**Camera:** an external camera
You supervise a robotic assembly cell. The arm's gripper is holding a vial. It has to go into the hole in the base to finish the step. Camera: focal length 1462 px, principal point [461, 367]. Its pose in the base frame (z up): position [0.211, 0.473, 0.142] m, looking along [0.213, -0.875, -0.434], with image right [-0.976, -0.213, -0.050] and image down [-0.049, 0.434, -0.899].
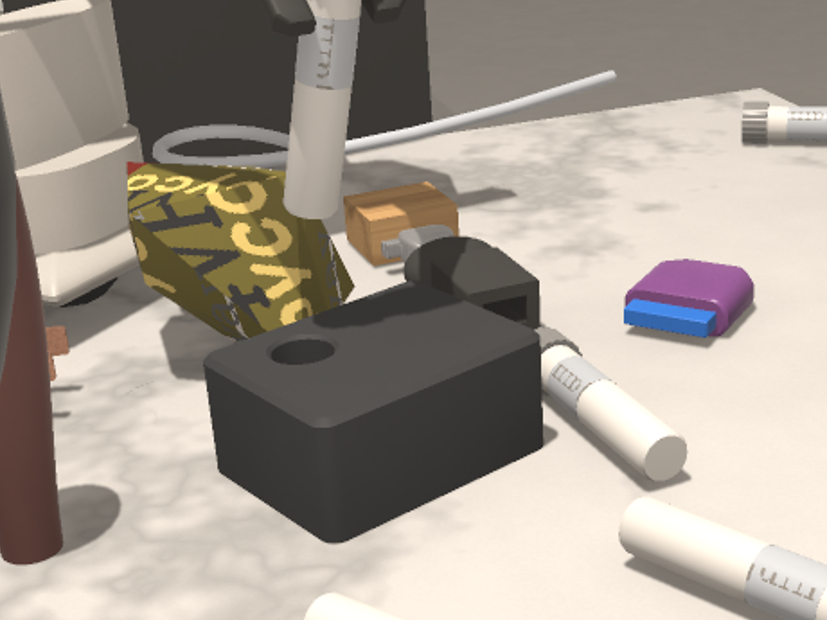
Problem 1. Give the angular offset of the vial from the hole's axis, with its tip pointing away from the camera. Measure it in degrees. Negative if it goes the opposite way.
4

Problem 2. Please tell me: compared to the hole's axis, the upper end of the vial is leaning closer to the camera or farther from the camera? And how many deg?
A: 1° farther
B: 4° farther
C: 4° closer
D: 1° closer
C

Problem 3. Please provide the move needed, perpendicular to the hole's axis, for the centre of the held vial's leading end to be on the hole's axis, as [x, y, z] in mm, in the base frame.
[0.9, 9.8, 0.0]

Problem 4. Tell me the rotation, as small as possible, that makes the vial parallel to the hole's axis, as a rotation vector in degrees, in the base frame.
[0, 11, 0]

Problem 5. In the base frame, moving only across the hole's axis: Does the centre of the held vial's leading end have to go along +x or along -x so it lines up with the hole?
+x

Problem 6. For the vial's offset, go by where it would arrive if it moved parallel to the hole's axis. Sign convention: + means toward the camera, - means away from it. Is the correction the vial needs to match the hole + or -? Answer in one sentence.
The correction is +.

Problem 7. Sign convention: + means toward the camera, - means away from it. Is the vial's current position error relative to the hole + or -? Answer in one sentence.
The error is -.

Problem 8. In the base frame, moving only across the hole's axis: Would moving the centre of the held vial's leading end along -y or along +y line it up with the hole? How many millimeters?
10 mm +y

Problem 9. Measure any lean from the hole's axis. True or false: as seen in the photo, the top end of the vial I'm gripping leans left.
False

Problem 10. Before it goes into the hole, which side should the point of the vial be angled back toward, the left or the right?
It should be angled back toward the right.

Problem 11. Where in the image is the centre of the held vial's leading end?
[310, 209]

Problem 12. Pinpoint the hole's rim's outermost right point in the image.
[334, 345]

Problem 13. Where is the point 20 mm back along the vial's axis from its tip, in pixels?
[320, 108]

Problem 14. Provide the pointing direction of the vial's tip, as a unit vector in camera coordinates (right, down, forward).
[-0.14, 0.87, 0.47]

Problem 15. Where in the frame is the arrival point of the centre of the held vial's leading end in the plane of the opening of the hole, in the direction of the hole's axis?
[322, 328]

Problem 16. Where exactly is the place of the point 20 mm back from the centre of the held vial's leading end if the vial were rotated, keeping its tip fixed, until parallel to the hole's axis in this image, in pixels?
[299, 106]

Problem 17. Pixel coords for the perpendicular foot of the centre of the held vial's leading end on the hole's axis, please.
[289, 227]
